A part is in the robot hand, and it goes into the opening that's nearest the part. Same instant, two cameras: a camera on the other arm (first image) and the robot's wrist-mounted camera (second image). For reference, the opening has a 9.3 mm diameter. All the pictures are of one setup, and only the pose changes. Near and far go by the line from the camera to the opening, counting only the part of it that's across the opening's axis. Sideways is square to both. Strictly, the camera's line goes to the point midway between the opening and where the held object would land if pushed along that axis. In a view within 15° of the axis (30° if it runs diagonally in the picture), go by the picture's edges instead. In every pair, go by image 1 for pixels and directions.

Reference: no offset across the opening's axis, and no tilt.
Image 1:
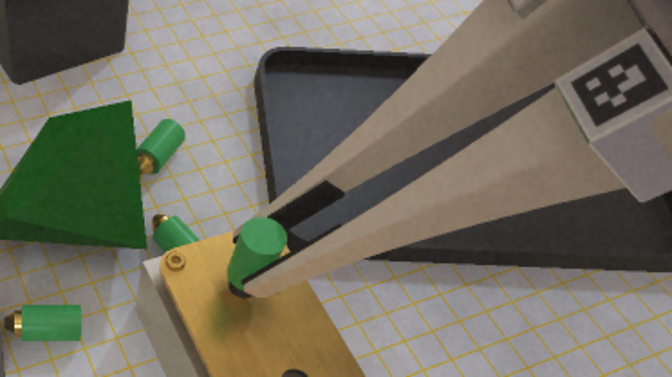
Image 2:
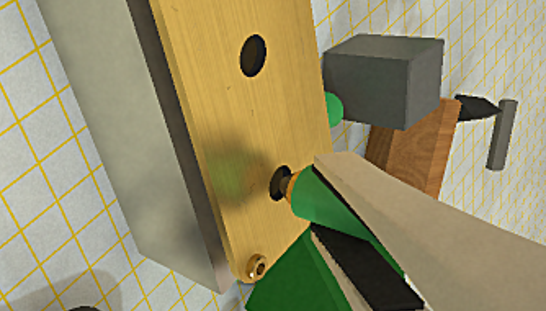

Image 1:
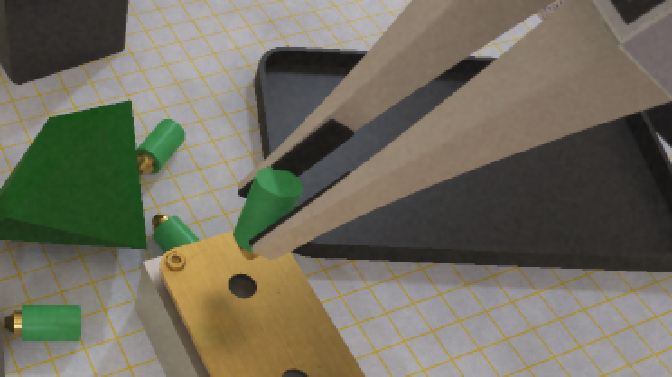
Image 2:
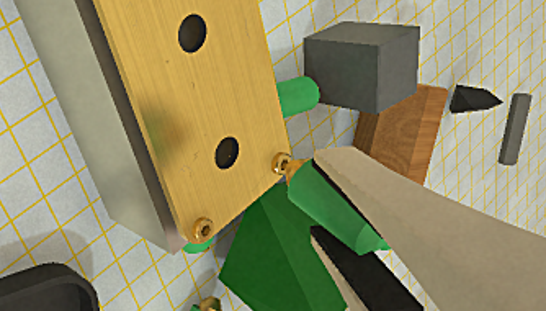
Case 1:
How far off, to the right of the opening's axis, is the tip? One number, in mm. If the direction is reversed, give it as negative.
-2.0
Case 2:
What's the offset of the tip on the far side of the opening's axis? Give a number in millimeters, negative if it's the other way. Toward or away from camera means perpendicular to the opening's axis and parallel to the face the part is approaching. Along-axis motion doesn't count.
-1.9
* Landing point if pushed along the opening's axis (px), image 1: (234, 287)
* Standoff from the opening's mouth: 19.1 mm

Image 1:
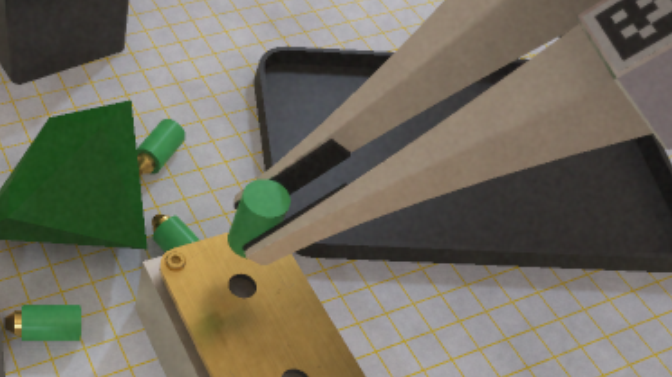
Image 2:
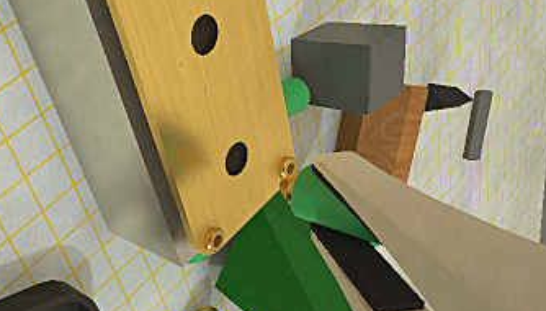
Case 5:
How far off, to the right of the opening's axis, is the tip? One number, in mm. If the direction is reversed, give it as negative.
-3.4
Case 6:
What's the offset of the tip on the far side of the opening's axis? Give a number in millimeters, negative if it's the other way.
2.9
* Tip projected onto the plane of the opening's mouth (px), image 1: (235, 275)
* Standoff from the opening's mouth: 13.2 mm

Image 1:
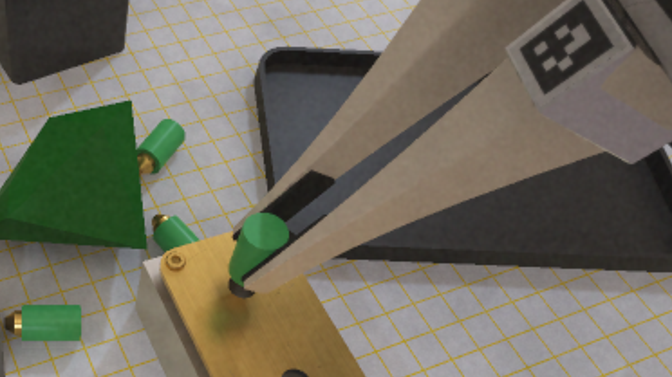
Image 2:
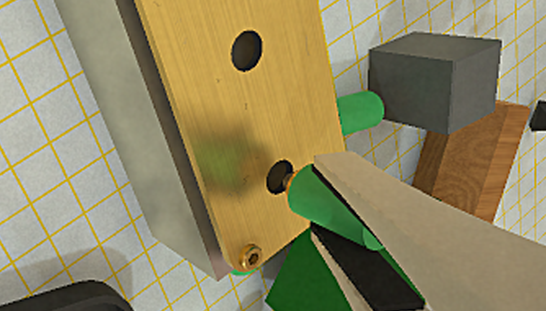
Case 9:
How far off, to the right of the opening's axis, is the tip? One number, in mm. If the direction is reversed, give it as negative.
0.0
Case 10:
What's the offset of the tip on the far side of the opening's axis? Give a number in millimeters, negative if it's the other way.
0.0
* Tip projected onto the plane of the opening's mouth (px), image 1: (242, 285)
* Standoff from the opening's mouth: 2.9 mm
